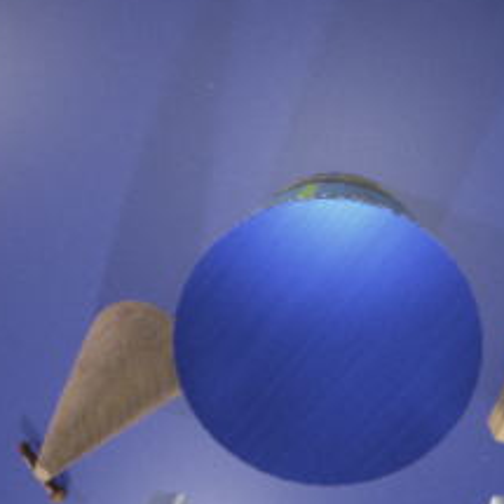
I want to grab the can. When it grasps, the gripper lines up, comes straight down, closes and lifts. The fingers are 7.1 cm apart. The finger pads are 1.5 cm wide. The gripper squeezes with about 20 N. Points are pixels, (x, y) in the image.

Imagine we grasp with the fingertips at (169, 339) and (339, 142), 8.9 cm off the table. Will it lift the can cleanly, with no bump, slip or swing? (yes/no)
no
